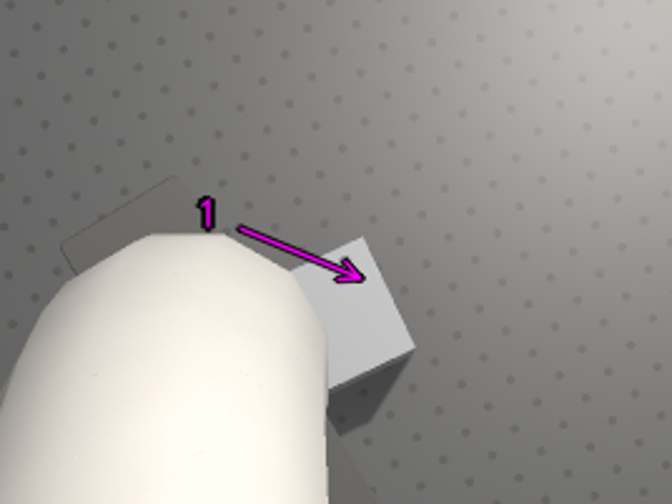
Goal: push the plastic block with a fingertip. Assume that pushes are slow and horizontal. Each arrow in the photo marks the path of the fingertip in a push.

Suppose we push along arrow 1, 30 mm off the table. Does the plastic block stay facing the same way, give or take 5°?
No.

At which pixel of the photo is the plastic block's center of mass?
(344, 319)

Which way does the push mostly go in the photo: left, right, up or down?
right

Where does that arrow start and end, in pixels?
From (240, 228) to (359, 277)
